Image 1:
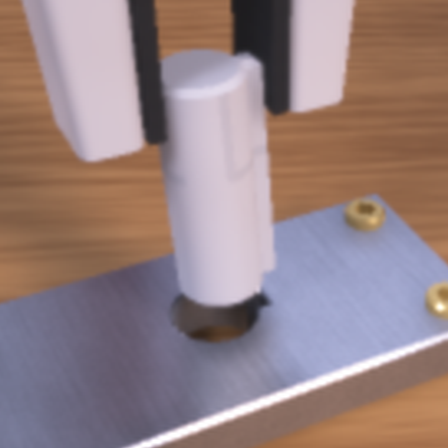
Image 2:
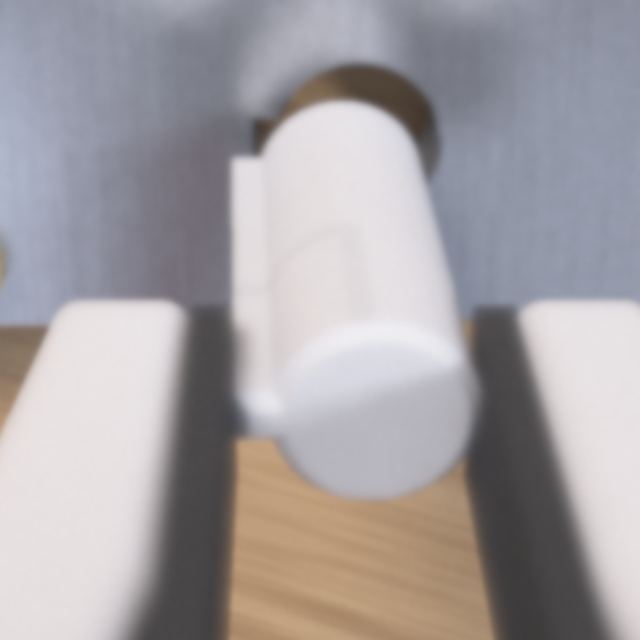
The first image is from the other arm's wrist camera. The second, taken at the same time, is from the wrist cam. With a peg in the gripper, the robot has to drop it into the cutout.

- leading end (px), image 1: (221, 283)
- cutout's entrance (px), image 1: (214, 311)
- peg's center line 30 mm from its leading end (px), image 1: (196, 71)
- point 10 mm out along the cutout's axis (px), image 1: (211, 252)
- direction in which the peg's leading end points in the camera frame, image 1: [0.02, 0.70, 0.71]
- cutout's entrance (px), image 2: (358, 141)
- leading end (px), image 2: (338, 171)
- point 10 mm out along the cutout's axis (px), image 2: (364, 197)
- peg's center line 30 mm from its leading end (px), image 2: (376, 418)
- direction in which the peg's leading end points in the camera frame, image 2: [-0.04, -0.42, 0.91]
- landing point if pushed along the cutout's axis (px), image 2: (337, 151)
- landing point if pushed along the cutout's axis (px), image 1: (222, 305)
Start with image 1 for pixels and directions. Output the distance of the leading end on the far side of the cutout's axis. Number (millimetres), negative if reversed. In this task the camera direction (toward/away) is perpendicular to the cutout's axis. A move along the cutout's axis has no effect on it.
1
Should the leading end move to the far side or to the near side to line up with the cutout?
near side
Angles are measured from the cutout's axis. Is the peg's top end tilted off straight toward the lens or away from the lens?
Away from the lens, 2 degrees.
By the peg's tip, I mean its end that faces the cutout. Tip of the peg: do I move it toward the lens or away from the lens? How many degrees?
Away from the lens, 2°
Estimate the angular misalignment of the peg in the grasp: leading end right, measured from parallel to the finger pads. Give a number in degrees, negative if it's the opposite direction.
2
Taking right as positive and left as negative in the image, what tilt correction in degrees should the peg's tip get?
-3°
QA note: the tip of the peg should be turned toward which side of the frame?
Left
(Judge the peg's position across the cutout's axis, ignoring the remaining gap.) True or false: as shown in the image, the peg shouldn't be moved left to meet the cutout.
False
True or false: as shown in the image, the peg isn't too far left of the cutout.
True
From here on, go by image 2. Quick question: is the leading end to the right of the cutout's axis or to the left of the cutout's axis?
left
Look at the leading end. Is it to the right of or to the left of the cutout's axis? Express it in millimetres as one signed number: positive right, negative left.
-2
